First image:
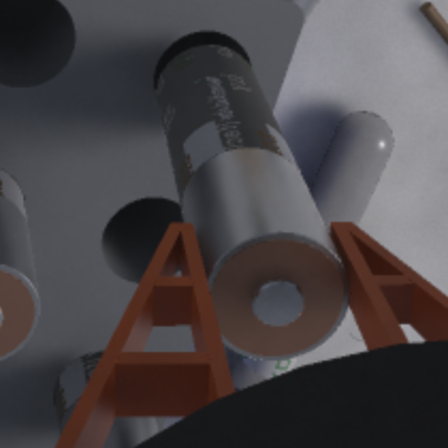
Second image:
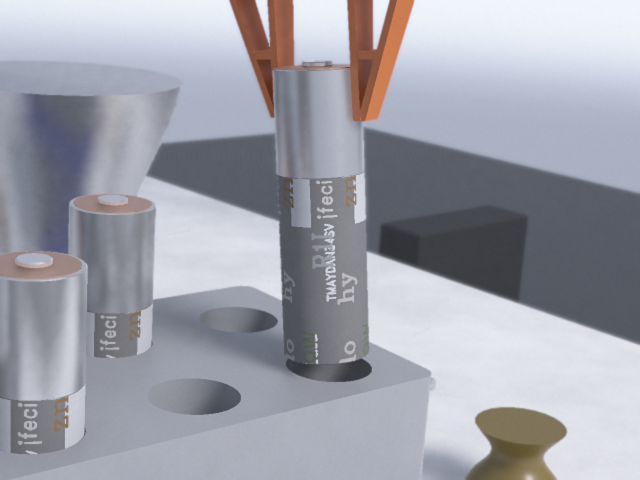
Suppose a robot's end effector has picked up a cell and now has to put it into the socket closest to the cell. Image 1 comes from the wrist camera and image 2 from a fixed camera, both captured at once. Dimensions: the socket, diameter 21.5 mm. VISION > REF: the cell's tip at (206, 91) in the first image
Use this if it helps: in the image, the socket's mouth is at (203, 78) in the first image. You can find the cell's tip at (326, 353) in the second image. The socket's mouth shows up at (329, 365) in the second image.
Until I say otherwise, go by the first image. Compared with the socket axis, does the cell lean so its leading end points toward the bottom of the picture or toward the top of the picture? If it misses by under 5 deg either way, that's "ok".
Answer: ok
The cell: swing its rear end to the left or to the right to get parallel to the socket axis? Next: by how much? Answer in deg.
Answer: 7 deg right
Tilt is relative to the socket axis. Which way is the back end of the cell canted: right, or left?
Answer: It's canted left.
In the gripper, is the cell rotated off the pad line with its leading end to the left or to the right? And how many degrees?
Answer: 0 deg
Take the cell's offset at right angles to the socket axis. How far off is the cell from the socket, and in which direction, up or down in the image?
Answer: 1.3 mm down
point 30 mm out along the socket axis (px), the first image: (244, 143)
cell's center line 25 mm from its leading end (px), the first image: (226, 147)
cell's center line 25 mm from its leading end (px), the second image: (323, 253)
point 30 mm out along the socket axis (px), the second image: (337, 249)
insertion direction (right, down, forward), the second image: [-0.07, 0.96, 0.26]
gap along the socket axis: 3.7 mm
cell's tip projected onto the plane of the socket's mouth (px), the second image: (325, 367)
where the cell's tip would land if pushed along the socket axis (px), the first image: (202, 84)
